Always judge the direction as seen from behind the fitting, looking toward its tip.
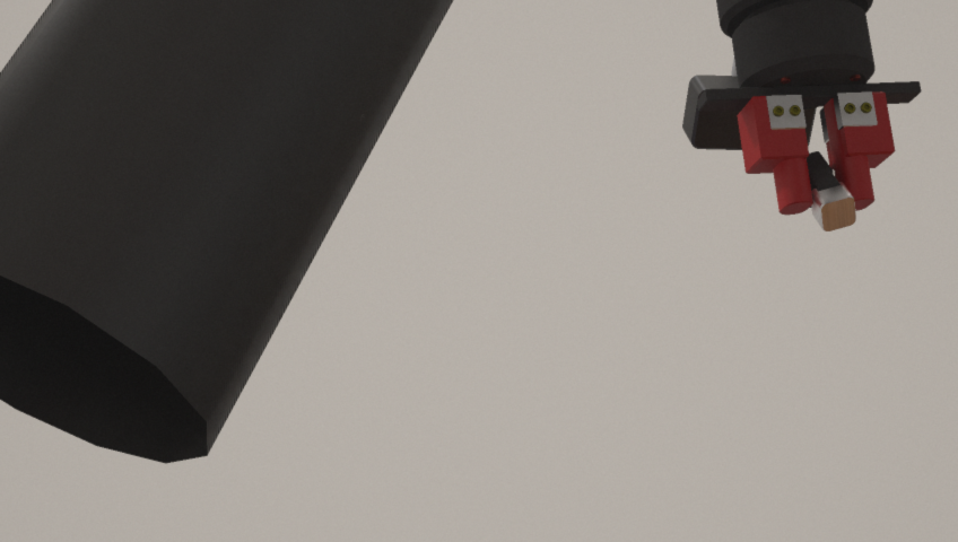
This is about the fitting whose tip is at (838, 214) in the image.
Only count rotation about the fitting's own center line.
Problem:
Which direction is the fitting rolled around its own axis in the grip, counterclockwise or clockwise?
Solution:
Clockwise
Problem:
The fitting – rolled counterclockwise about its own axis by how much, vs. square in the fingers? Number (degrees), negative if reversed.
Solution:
-15.1
